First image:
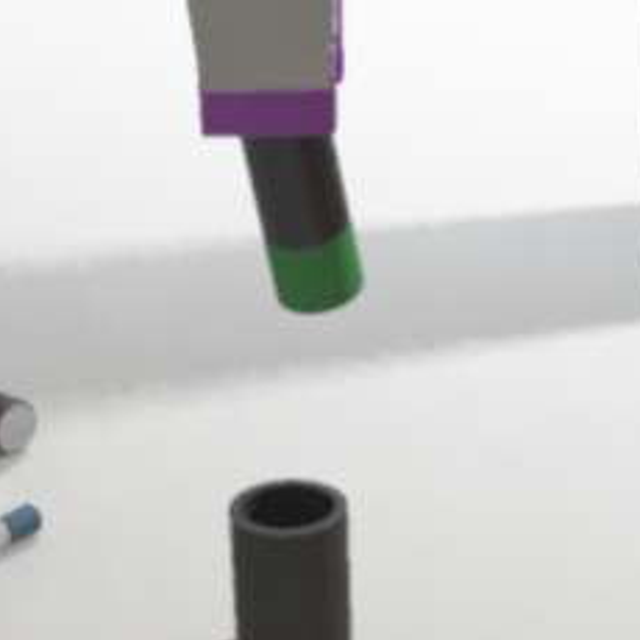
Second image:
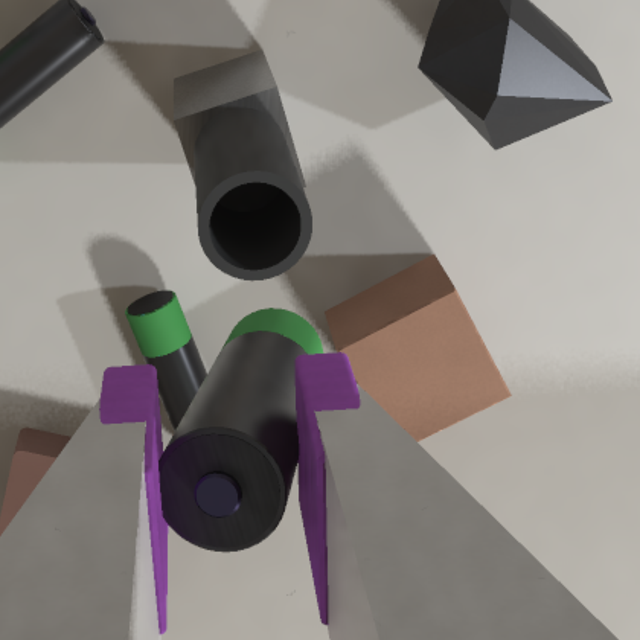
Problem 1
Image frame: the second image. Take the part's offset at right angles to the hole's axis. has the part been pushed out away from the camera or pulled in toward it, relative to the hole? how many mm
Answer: pushed out away from the camera, 7 mm

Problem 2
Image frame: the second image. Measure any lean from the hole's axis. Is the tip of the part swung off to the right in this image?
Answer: Yes.

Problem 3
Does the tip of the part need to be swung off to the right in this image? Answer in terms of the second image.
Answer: No.

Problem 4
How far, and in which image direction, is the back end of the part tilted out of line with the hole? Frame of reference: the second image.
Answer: 9.5° to the left

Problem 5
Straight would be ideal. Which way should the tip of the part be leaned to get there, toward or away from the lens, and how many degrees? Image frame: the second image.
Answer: Toward the lens, 9.6°

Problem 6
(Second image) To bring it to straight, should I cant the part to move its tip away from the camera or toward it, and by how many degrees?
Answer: Tip toward the camera, 9.6°
